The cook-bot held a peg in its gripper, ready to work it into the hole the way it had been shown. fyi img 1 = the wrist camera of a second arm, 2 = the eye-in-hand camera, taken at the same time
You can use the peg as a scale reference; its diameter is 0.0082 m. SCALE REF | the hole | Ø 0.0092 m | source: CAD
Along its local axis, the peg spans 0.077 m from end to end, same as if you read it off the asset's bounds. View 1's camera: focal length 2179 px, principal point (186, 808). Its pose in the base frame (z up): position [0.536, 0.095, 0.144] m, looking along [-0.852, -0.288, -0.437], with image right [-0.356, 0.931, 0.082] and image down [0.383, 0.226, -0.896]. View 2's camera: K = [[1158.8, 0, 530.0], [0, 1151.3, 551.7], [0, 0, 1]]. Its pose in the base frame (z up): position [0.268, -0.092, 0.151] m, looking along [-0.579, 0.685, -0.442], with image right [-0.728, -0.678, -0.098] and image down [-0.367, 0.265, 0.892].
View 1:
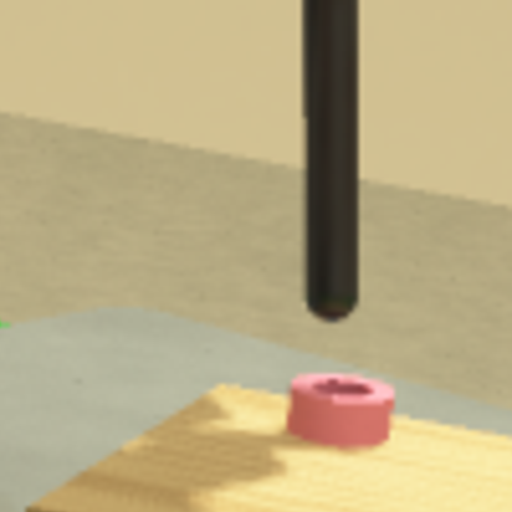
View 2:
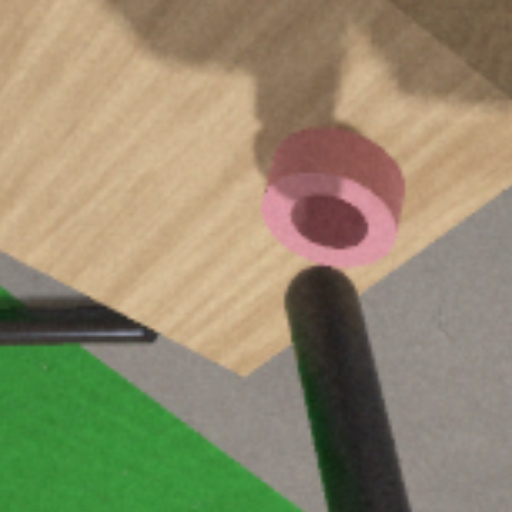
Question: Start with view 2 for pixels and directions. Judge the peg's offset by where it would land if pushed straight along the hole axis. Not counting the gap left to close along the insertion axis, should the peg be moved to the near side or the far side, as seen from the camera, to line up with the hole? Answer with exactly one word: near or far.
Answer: far

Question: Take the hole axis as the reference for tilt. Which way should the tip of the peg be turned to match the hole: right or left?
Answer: Right

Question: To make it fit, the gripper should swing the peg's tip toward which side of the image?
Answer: Right
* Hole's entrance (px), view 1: (342, 388)
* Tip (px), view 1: (332, 321)
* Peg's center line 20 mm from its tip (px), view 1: (331, 184)
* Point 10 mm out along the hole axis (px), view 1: (350, 322)
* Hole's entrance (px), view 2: (329, 222)
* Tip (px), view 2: (315, 274)
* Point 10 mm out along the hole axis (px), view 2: (314, 289)
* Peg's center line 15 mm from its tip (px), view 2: (340, 385)
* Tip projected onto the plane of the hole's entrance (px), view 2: (331, 206)
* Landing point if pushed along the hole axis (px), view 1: (324, 387)
